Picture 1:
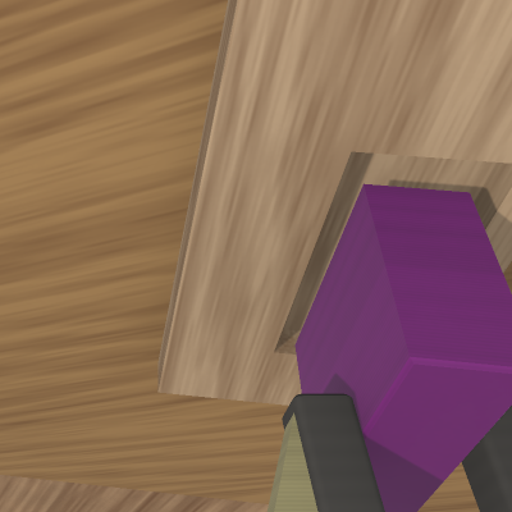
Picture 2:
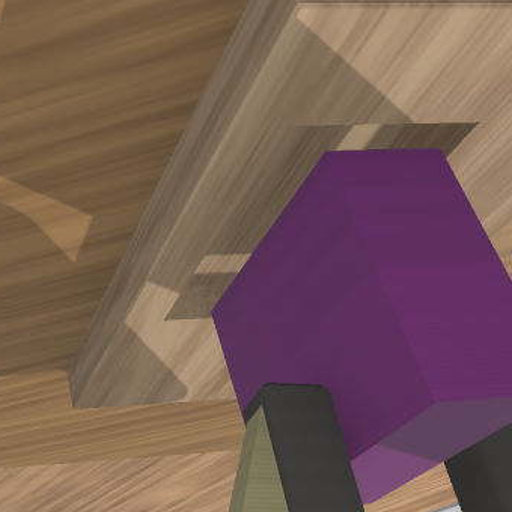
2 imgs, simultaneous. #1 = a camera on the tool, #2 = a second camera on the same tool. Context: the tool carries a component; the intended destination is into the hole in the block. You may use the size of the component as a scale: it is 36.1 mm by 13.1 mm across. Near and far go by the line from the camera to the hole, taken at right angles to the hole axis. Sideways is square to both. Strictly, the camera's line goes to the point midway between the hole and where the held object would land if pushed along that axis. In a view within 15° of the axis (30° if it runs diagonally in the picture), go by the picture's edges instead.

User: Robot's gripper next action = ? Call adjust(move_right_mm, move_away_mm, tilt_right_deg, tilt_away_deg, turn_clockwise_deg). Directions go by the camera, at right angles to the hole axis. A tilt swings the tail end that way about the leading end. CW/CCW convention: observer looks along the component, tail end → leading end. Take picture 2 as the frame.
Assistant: adjust(-1.3, -0.4, -1, 0, 0)
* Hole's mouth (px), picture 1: [380, 272]
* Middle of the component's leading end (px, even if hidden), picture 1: [370, 275]
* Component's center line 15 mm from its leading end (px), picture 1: [392, 363]
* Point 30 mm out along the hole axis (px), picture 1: [434, 469]
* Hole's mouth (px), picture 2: [296, 236]
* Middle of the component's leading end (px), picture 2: [309, 237]
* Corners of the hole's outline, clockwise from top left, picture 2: [288, 126], [479, 122], [302, 313], [163, 320]
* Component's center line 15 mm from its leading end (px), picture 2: [354, 352]
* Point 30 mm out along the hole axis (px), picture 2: [391, 489]
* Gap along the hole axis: 0.3 mm
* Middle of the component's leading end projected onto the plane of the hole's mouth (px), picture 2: [308, 234]
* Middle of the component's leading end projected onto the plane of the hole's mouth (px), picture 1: [370, 274]
